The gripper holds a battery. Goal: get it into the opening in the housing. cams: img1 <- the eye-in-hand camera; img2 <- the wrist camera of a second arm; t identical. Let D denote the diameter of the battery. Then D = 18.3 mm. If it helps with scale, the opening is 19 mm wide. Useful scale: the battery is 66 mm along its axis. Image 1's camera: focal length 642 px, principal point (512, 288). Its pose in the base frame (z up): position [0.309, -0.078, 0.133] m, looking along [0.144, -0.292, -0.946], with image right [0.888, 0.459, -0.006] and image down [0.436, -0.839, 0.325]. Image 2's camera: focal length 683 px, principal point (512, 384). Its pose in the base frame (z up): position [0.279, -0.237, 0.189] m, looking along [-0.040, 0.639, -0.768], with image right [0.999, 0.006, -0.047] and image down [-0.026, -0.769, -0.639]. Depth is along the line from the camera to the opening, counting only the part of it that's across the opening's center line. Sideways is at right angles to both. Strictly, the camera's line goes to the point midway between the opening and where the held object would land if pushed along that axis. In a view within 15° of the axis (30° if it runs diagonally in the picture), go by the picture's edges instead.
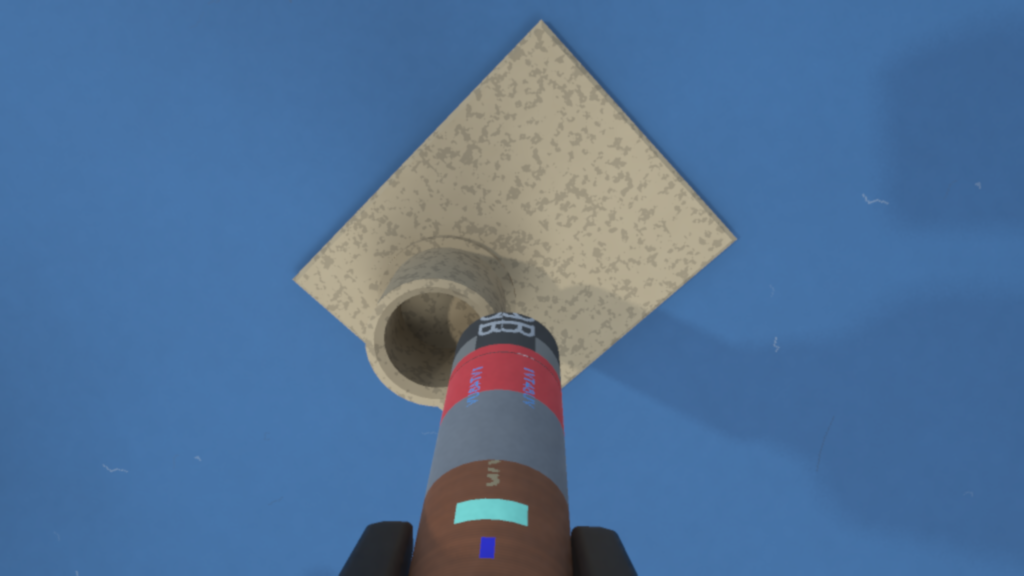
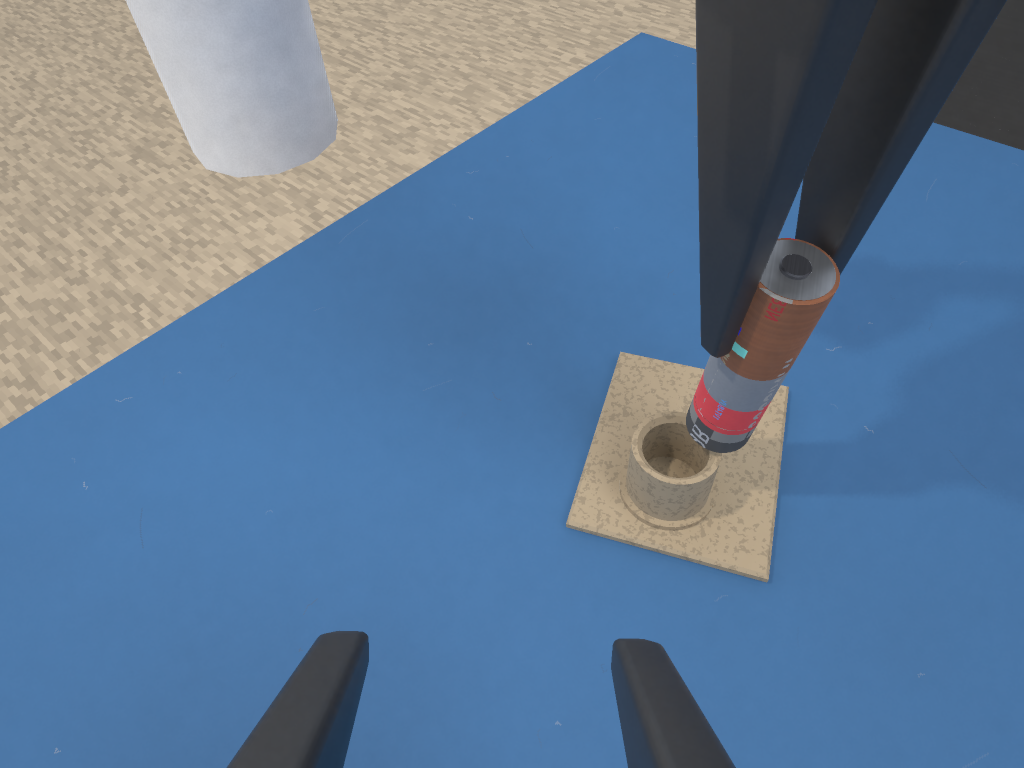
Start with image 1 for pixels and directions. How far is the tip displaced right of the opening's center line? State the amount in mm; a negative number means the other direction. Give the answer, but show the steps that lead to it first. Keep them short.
Tip at (507, 356), opening at (434, 344)
Gap along the axis ≈ 2.9 mm
Pushed straight in, it lands at (507, 350)
Its miss has a component of 72.6 px right
Scale that way ≈ 5.55 px/mm
Offset = 72.6 / 5.55 = 13.1 mm
Final answer: +13.1
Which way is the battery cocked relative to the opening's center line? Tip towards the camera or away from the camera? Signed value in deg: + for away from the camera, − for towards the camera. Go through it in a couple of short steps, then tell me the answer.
If it were straight, the battery would be seen about 25° from end-on
It's seen about 32° from end-on
Its tail end leans 32 - 25 = 7° away from the camera, so its tip points towards the camera
Final answer: -7
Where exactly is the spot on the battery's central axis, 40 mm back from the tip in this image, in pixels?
(494, 535)
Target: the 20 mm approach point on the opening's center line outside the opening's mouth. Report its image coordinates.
(418, 399)
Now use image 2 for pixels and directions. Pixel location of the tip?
(718, 424)
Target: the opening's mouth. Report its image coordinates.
(676, 446)
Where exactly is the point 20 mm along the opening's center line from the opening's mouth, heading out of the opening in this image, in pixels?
(686, 402)
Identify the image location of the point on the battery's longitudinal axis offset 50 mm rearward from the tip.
(771, 314)
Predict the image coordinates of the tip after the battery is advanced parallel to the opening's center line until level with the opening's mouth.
(716, 430)
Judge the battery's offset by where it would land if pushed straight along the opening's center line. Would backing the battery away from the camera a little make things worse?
Yes
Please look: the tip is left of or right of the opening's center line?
Right
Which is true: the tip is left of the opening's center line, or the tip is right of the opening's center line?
Right
